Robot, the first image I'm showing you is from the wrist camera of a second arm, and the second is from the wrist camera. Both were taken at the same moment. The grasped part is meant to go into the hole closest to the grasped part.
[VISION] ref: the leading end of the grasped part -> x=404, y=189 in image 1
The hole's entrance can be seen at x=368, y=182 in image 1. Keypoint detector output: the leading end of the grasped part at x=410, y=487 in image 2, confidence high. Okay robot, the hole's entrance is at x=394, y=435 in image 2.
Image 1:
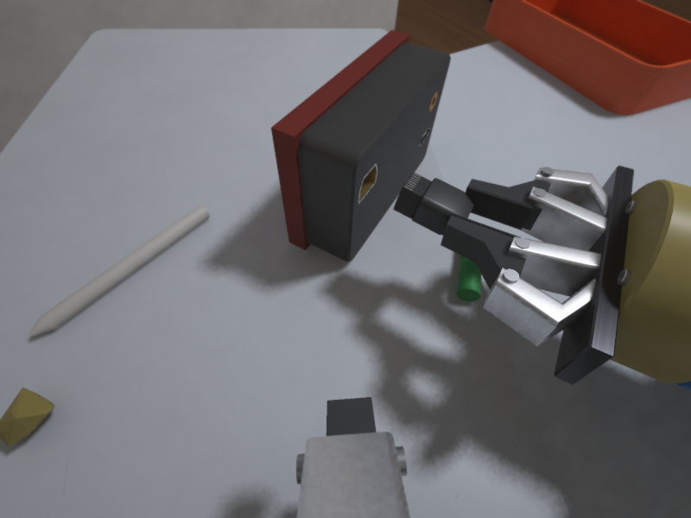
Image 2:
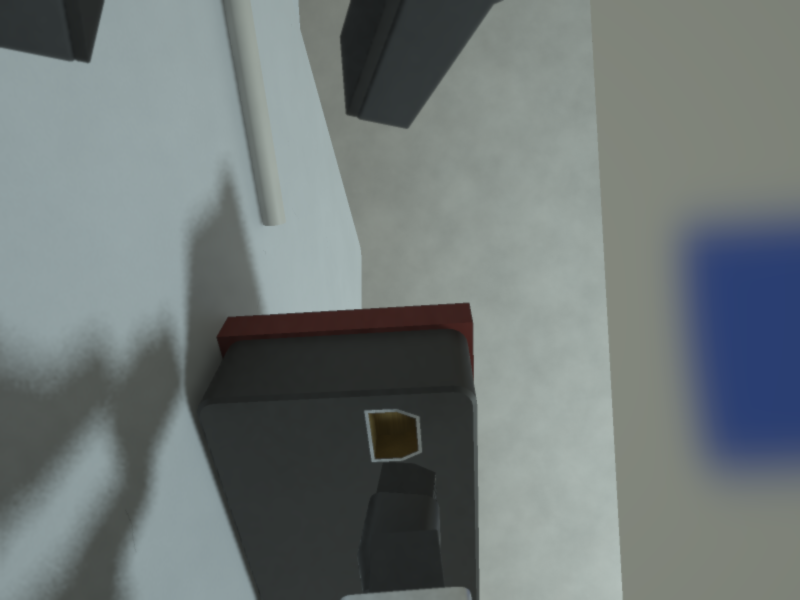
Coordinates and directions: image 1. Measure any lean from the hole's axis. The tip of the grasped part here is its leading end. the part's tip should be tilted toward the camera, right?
no
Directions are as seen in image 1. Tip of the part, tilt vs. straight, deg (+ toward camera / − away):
5°
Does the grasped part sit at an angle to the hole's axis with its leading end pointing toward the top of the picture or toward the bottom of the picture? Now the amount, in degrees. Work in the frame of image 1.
up, 5°
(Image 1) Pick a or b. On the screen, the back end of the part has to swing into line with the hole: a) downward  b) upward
b
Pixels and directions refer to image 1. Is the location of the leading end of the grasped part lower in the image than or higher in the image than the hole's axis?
higher
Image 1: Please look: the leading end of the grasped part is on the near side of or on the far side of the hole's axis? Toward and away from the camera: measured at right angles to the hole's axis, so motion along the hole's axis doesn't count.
near side
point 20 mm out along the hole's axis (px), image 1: x=410, y=199
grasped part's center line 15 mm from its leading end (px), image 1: x=436, y=206
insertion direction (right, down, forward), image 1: [-0.87, -0.42, 0.27]
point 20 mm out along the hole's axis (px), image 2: x=391, y=501
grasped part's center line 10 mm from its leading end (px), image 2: x=405, y=525
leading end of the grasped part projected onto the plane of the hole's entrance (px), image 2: x=411, y=434
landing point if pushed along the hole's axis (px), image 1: x=369, y=175
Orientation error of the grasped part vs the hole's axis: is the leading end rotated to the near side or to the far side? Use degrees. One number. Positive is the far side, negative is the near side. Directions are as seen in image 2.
-1
